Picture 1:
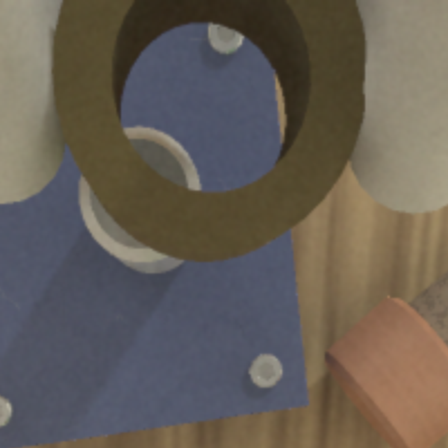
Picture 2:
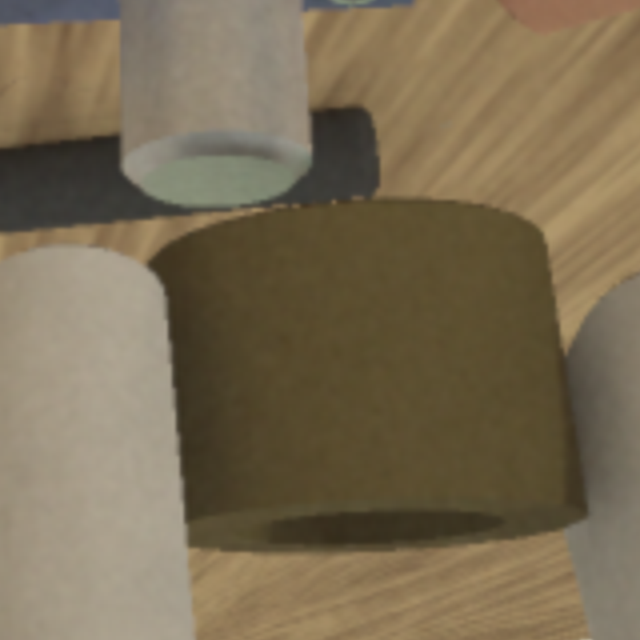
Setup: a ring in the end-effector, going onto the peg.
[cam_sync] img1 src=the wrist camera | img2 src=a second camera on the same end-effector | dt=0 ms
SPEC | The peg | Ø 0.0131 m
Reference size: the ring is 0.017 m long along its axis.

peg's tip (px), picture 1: [139, 194]
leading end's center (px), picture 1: [203, 120]
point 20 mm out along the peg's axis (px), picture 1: [124, 164]
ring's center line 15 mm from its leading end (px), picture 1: [210, 86]
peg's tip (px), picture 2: [217, 182]
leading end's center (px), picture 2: [339, 258]
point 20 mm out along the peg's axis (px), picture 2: [229, 469]
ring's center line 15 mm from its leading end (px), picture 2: [365, 492]
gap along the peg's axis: 7 mm
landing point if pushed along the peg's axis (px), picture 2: [332, 154]
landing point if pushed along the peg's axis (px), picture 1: [203, 134]
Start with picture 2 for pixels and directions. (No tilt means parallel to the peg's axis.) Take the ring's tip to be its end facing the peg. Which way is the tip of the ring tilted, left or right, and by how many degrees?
Left, 2 degrees
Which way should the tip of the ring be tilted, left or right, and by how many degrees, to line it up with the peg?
Right, 2 degrees
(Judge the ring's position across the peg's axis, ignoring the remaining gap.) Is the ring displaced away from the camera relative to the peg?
No
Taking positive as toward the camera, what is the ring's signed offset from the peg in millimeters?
+4 mm
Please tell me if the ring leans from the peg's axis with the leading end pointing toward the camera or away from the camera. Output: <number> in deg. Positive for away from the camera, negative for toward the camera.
-1
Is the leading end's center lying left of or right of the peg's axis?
right
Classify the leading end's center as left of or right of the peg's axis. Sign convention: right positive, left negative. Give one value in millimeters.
8
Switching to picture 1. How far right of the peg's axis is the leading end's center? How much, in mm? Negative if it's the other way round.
7
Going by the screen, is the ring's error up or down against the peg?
The error is up on the screen.
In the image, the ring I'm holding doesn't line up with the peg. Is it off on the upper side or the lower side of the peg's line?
upper
